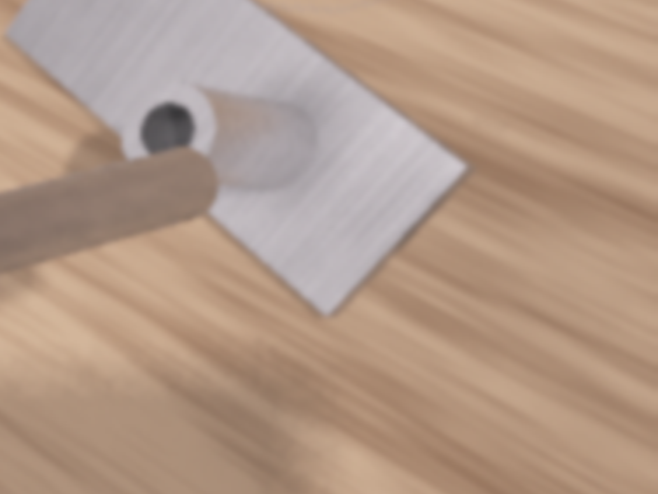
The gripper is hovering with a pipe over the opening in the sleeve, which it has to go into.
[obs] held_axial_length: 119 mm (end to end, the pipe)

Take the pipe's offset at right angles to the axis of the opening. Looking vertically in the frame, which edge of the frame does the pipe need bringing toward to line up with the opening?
The top edge
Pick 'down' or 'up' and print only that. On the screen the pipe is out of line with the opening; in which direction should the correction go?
up
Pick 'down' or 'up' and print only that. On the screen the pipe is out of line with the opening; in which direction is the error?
down
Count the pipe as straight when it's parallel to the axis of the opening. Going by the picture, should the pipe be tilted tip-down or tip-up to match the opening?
tip-down
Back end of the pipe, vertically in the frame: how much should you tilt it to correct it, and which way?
13°, up
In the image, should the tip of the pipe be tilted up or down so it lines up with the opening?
down
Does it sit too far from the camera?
No.
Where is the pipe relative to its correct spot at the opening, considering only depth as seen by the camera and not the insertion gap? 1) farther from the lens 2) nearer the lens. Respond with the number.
2
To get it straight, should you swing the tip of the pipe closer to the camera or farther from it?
farther
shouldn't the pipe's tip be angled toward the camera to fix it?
no
